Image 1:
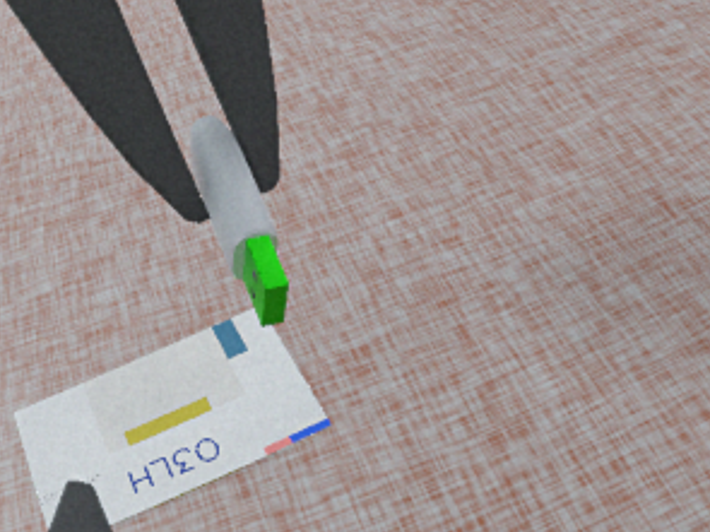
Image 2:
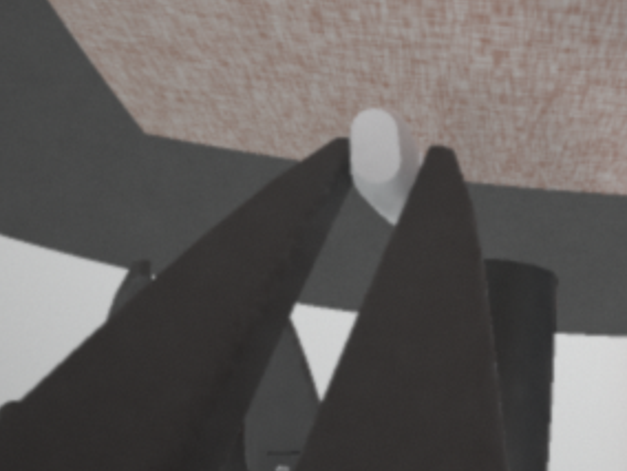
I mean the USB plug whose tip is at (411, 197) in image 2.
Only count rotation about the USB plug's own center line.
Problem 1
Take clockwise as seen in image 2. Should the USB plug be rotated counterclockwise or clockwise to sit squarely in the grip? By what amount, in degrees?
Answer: 13 degrees clockwise

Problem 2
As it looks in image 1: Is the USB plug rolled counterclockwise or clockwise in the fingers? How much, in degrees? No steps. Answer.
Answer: 13 degrees clockwise

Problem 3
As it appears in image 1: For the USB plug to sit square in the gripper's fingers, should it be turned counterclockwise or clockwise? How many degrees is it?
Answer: 13 degrees counterclockwise

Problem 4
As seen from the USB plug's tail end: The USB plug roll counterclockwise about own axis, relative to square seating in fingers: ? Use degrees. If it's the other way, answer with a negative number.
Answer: +13
